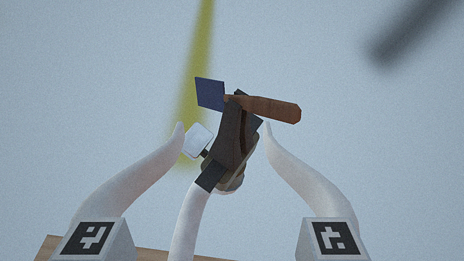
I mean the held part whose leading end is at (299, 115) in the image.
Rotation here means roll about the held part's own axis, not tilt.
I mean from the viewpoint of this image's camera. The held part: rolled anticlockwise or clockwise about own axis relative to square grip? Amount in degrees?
clockwise, 27°
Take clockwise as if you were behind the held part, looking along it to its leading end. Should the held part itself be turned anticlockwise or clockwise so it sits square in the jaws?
clockwise
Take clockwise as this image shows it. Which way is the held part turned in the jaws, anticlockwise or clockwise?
clockwise
